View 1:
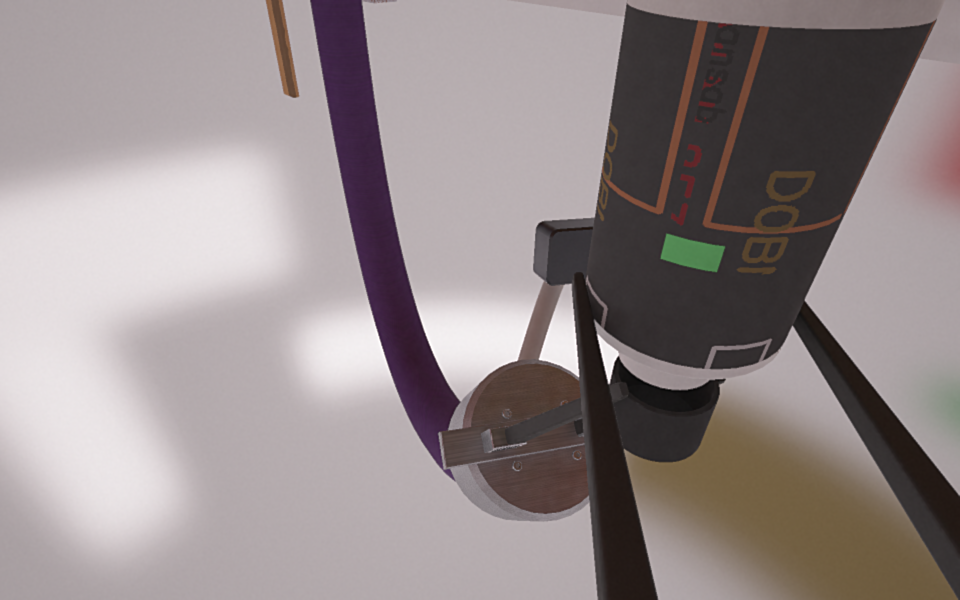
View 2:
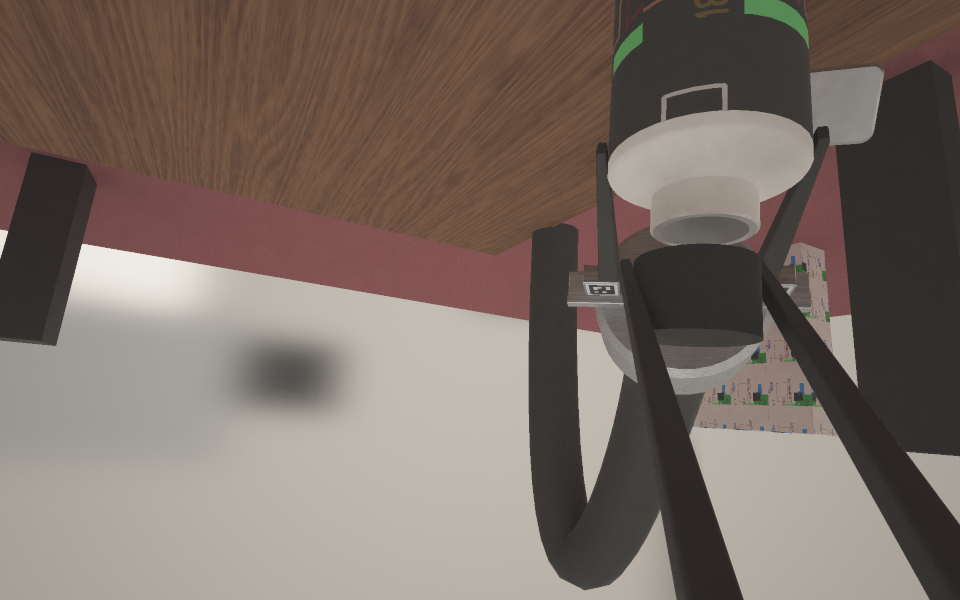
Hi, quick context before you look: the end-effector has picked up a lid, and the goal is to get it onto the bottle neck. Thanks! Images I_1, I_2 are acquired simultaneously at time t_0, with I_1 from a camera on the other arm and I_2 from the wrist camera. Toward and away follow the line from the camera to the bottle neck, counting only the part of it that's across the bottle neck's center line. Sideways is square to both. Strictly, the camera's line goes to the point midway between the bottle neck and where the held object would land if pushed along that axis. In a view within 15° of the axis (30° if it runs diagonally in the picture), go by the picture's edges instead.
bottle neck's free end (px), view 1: (664, 356)
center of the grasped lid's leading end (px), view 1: (665, 376)
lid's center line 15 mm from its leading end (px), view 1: (655, 408)
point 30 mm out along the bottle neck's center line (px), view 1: (646, 420)
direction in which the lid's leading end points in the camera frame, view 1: [0.01, -0.81, -0.58]
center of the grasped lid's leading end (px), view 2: (694, 262)
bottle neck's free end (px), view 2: (703, 232)
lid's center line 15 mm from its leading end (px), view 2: (694, 313)
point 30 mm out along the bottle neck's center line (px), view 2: (702, 334)
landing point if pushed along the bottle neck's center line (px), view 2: (694, 231)
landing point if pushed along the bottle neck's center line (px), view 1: (671, 355)
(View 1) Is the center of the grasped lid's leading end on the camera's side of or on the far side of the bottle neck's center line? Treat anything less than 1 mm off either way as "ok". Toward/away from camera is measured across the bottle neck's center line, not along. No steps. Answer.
far side
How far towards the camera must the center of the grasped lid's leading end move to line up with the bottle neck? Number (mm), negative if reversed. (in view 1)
1.4
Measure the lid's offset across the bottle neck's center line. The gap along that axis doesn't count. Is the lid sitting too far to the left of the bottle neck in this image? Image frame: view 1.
No
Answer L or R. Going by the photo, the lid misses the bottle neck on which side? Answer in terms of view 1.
R
